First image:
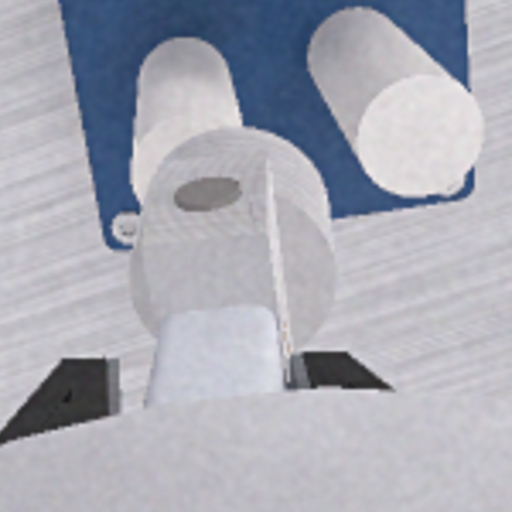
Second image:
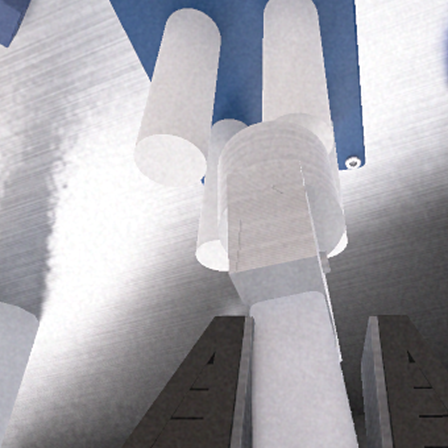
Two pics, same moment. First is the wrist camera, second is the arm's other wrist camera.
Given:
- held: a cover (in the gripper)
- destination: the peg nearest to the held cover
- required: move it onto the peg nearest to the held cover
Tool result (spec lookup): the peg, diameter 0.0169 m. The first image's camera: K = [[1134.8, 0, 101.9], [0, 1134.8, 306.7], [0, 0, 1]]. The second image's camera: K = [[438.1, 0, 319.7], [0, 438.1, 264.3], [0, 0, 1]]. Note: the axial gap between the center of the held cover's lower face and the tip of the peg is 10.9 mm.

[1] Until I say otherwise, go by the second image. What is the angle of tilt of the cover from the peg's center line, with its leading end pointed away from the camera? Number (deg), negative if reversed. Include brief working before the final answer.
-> If it were straight, the cover would be seen about 43° from end-on
It's seen about 38° from end-on
Its tail end leans 43 - 38 = 5° towards the camera, so its leading end points away from the camera
Answer: 5
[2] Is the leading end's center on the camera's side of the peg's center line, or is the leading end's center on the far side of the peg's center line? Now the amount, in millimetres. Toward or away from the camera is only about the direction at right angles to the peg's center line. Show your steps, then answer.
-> The second image: leading end at (274,169), peg at (297,143)
The first image: leading end at (234,213), peg at (191,173)
Let g be the gap along the axis, d the offset away from the second image's camera, and s the offset to the right in the second image
s ≈ -5.4 mm
In the second image it looks 5.3 mm out along the axis: 0.65 g + 0.76 d + 0.03 s = 5.3
In the first image it looks 5.8 mm out along the axis: 0.29 g - 0.95 d - 0.1 s = 5.8
Solving: g = 11.0 mm, d = -2.2 mm
Answer: 2.2 mm to the camera's side
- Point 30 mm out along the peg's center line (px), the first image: (198,249)
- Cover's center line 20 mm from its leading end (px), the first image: (231,285)
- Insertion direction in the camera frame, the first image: [0.05, -0.40, 0.92]
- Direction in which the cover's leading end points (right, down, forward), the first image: [0.12, -0.49, 0.87]
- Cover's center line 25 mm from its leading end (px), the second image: (285,254)
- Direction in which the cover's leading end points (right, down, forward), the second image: [-0.15, -0.76, 0.63]
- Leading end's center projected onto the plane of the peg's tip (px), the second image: (274,136)
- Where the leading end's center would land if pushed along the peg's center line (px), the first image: (230,188)
